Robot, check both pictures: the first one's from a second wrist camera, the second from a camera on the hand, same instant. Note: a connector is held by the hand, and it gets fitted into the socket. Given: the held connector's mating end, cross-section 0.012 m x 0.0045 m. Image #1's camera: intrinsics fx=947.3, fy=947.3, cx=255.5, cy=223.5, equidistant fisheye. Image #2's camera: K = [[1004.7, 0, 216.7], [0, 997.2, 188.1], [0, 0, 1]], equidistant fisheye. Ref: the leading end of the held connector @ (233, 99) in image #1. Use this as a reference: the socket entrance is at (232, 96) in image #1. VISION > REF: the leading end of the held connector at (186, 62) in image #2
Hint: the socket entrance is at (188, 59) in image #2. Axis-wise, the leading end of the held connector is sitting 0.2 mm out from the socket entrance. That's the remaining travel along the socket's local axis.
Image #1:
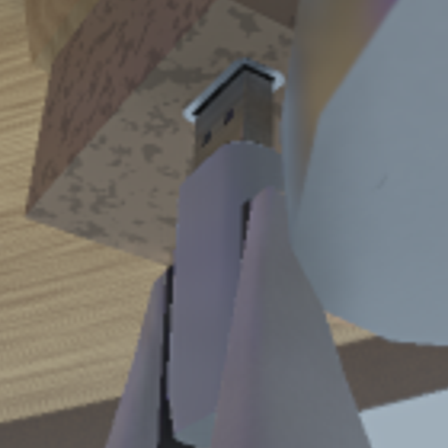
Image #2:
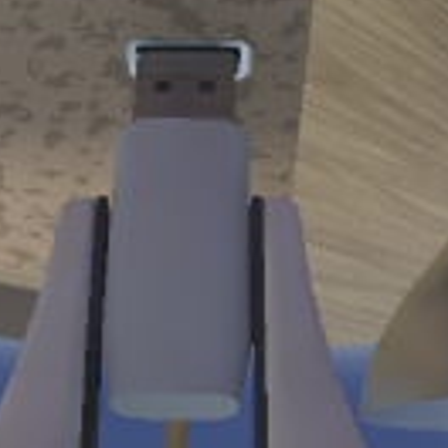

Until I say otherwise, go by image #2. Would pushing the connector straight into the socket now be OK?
Yes. It's lined up and straight, so guide it straight in.
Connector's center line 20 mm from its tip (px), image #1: (230, 229)
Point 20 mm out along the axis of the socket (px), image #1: (228, 226)
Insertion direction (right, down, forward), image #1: [0.01, -0.85, 0.53]
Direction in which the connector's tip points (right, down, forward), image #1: [0.01, -0.84, 0.54]
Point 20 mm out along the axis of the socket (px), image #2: (182, 194)
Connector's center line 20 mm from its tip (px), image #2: (181, 197)
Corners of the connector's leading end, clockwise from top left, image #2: (137, 50), (235, 50), (234, 74), (139, 73)
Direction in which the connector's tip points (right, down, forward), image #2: [0.01, -0.84, 0.55]
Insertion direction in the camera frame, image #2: [0.02, -0.84, 0.55]
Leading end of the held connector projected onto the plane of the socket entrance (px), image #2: (186, 61)
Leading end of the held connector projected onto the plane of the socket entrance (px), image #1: (233, 98)
